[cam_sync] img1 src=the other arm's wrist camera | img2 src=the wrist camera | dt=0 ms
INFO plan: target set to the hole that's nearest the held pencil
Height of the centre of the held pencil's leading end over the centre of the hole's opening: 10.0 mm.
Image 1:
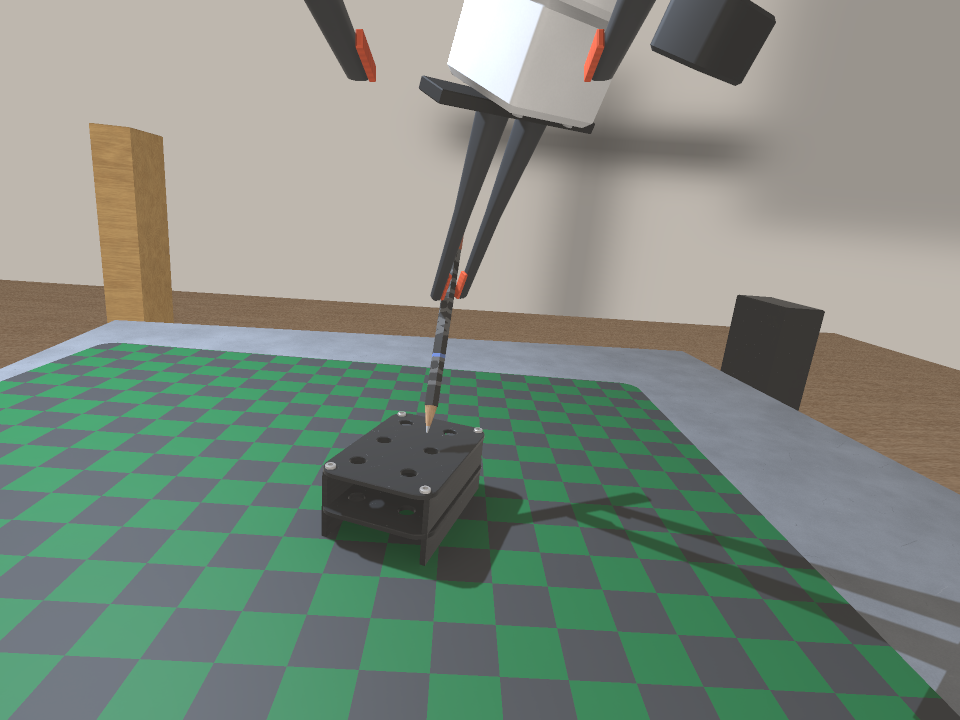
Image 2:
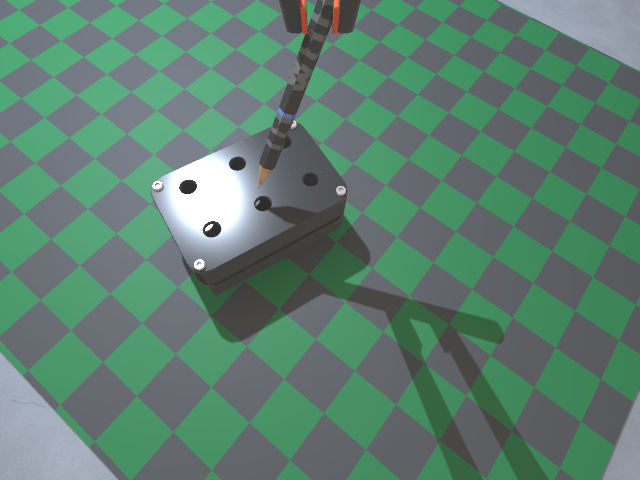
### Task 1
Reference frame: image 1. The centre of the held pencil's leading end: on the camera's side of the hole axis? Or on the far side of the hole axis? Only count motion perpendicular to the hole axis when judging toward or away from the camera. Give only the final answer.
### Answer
far side
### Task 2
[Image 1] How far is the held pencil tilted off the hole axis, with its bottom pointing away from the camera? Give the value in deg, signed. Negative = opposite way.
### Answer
-29
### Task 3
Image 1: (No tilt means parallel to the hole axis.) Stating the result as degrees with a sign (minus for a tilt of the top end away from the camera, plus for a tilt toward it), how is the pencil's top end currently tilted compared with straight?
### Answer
-29°
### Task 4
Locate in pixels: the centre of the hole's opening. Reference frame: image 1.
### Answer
[431, 450]
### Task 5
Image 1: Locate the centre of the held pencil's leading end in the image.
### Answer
[427, 433]
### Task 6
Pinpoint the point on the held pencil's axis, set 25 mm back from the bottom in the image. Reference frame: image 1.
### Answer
[433, 390]
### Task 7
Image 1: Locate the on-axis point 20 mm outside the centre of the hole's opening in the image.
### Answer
[433, 418]
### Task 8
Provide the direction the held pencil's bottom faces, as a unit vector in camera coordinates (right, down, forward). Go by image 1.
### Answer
[-0.13, 0.96, -0.24]
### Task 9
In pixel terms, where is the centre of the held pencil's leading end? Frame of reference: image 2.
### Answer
[258, 188]
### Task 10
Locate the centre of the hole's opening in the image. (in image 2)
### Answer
[263, 203]
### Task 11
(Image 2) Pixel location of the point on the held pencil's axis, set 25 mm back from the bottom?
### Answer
[272, 149]
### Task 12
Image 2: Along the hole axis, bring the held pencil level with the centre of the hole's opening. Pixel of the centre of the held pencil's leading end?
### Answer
[260, 198]
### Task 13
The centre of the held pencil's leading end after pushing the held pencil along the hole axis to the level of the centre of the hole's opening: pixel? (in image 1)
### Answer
[425, 449]
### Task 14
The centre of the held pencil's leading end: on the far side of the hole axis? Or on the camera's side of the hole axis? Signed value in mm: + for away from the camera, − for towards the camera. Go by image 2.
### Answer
3.4
